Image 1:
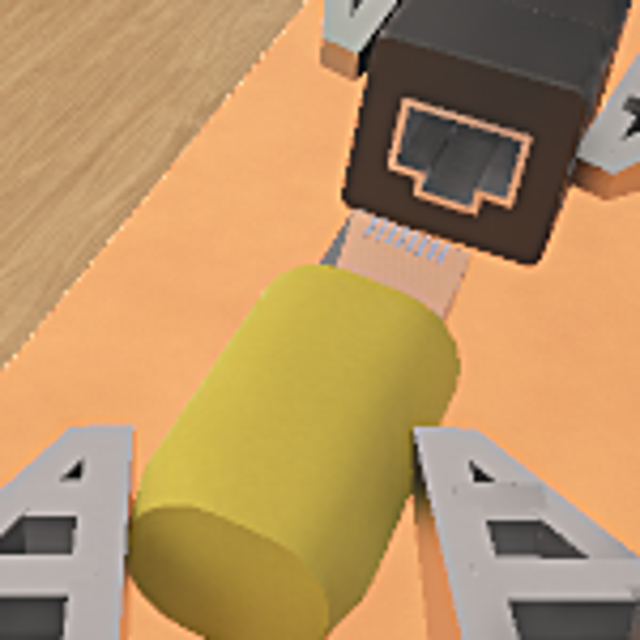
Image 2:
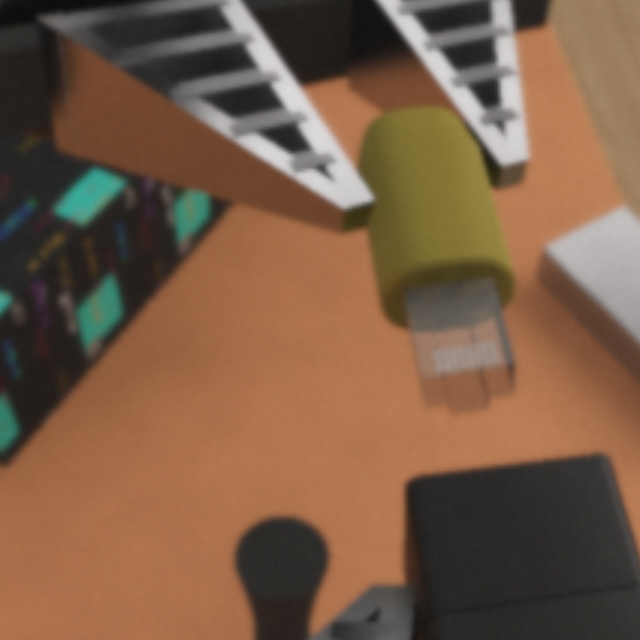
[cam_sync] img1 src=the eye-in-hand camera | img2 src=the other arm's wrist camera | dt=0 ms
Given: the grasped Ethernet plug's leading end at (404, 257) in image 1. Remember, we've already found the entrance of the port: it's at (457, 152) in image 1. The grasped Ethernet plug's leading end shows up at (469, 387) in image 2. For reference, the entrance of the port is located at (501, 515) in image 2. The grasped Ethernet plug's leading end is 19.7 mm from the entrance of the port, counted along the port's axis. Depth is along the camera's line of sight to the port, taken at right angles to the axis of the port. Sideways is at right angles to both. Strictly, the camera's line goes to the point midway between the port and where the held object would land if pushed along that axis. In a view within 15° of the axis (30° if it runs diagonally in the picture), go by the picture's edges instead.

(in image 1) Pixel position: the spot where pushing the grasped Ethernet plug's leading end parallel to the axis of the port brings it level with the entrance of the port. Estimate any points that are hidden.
(454, 165)

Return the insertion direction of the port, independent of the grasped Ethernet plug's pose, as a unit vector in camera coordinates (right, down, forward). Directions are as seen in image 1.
[0.39, -0.42, 0.81]

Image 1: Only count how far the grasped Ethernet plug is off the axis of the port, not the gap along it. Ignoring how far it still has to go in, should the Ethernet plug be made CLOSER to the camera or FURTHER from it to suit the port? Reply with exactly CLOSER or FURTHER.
CLOSER

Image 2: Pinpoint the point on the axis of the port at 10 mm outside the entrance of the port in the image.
(485, 443)

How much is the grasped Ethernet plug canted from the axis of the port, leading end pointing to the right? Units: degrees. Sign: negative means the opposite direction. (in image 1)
0

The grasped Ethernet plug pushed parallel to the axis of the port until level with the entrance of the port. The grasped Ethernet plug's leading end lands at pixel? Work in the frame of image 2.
(500, 522)

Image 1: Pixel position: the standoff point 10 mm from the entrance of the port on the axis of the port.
(433, 196)

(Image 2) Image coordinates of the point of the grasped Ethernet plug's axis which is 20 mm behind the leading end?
(443, 271)

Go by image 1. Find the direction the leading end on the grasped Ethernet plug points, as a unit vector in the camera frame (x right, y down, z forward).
[0.39, -0.42, 0.81]

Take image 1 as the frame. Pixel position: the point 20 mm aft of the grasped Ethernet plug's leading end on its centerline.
(340, 372)
